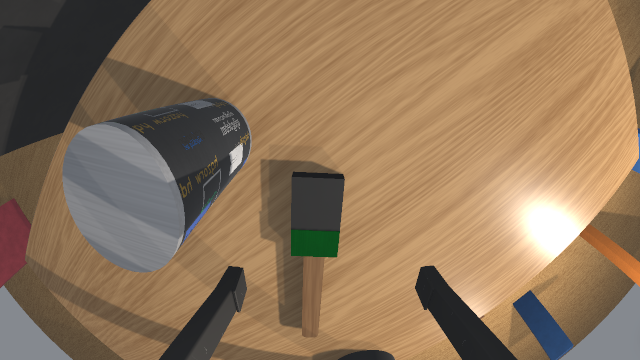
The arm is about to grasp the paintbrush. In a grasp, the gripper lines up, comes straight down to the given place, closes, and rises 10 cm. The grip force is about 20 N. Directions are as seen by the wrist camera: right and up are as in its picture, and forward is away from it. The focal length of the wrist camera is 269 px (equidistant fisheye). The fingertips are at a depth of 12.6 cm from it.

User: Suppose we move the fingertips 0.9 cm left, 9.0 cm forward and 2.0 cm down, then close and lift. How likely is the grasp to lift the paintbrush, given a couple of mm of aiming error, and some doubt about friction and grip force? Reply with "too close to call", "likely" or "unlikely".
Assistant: unlikely

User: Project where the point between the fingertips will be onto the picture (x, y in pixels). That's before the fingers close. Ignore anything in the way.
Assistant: (317, 264)
